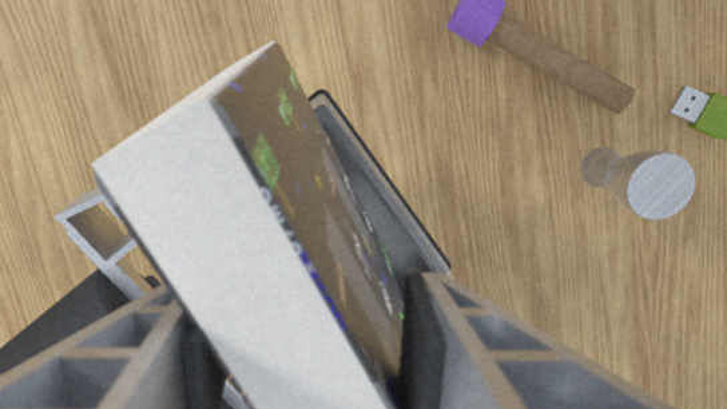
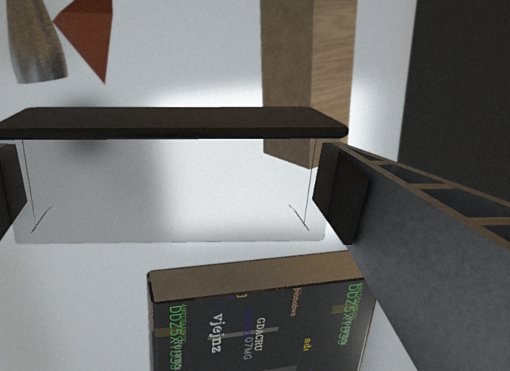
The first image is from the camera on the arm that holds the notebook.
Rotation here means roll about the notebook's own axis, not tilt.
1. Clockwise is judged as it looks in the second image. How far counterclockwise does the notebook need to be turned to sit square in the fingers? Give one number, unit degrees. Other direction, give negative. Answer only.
+29

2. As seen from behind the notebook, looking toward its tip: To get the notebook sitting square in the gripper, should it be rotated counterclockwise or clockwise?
clockwise

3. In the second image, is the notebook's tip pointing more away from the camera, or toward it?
toward

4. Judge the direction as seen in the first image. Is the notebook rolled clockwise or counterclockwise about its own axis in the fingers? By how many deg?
counterclockwise, 29°
